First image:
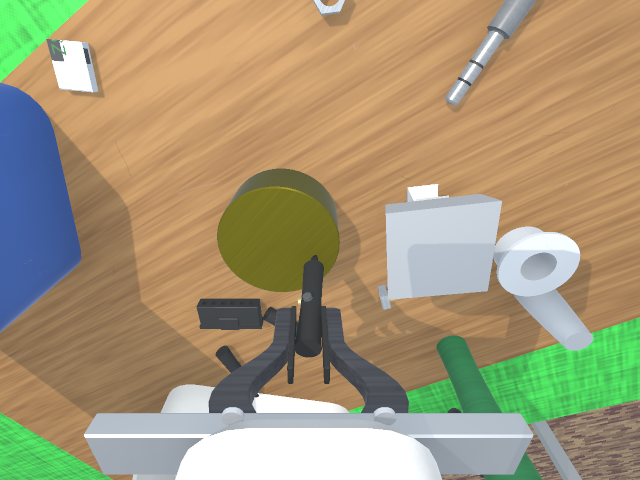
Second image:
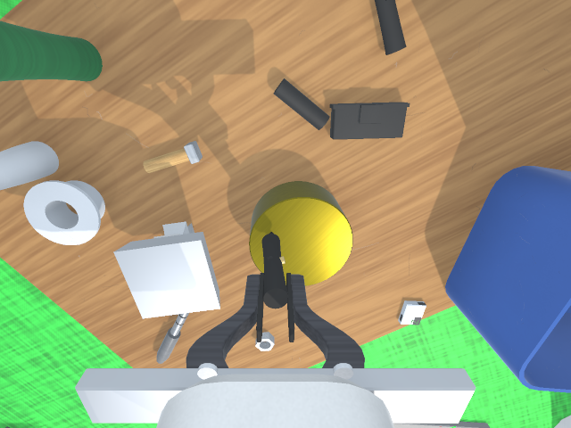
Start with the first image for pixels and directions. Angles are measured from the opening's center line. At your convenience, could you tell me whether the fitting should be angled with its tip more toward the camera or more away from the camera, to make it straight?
Away

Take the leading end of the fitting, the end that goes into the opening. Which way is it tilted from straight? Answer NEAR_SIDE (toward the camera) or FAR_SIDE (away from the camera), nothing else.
NEAR_SIDE

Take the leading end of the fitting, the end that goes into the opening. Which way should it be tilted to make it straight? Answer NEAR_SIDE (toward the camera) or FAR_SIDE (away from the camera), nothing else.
FAR_SIDE

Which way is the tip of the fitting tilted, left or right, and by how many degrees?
Right, 2 degrees

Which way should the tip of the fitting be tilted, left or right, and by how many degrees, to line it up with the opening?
Left, 2 degrees

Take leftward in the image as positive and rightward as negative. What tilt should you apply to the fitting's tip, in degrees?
2°

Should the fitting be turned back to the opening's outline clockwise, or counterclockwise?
counterclockwise

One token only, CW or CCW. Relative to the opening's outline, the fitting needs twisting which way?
CCW

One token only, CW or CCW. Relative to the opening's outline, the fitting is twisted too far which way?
CW
